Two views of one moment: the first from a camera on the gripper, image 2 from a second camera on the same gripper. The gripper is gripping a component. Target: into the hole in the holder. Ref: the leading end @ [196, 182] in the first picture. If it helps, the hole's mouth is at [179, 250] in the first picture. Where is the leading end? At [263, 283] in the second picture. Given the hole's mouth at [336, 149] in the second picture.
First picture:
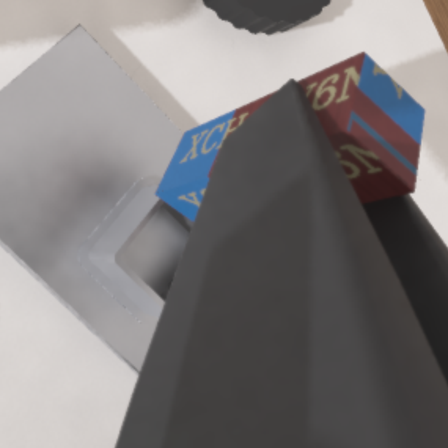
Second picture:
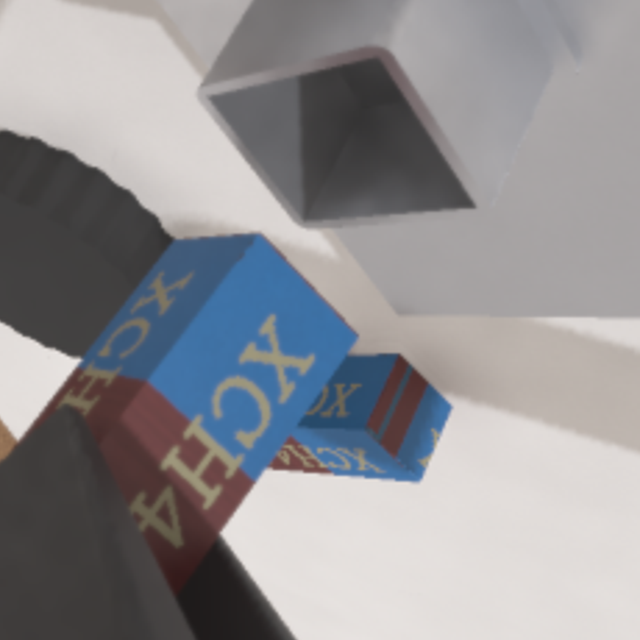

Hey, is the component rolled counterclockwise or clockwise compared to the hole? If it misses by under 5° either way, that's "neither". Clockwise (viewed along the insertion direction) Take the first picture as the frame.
Counterclockwise

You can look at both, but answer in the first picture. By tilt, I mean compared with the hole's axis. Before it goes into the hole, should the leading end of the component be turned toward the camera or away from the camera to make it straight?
away

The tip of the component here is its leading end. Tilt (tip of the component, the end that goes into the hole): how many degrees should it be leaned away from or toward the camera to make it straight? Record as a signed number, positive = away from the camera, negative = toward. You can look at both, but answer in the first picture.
7.8°

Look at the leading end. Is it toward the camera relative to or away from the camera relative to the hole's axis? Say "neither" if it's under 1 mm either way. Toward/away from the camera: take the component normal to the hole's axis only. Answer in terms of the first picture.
neither

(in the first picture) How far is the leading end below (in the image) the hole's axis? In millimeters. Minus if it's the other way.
-13.8

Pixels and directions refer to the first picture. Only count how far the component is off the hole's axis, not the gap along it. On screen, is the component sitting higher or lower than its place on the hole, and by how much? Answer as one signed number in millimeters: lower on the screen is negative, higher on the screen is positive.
+13.8 mm

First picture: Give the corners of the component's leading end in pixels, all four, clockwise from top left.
[183, 132], [234, 171], [210, 235], [153, 194]

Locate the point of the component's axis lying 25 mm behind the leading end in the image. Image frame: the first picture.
[273, 157]

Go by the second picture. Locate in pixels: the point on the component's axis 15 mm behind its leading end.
[181, 394]

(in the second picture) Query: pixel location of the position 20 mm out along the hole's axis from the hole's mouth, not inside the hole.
[248, 314]

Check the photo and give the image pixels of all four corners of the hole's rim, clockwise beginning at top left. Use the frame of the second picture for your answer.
[206, 96], [378, 56], [477, 207], [304, 222]

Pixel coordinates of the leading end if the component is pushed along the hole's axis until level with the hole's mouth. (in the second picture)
[297, 220]

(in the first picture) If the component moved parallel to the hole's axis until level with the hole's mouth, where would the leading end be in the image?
[179, 185]
